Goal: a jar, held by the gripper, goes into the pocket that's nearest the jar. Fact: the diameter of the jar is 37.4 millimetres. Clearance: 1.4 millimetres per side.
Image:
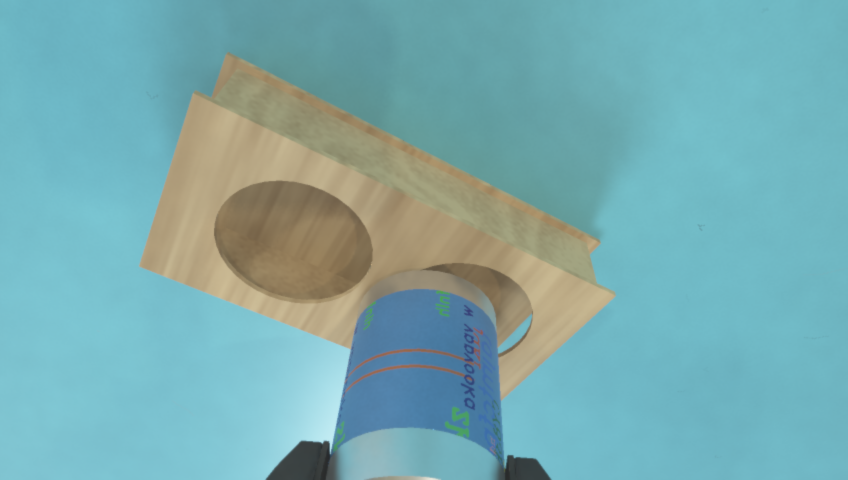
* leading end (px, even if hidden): (427, 315)
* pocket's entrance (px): (458, 318)
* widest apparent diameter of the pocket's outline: 147 px
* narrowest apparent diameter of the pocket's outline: 101 px
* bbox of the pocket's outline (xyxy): [386, 263, 532, 364]
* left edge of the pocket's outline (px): (385, 314)
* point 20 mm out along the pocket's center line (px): (457, 377)
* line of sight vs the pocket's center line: 47°
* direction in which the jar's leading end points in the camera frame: [0.06, -0.62, 0.78]
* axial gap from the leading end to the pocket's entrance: 0.2 mm
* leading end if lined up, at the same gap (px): (458, 318)
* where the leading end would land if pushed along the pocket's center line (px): (427, 315)
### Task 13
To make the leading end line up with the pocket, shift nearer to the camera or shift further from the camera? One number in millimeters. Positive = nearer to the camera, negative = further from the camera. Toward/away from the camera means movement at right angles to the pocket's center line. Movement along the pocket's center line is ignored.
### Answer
-0.5
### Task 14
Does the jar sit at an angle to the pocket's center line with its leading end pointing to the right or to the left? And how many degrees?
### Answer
0°
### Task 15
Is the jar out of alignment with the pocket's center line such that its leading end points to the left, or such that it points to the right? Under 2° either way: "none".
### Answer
none
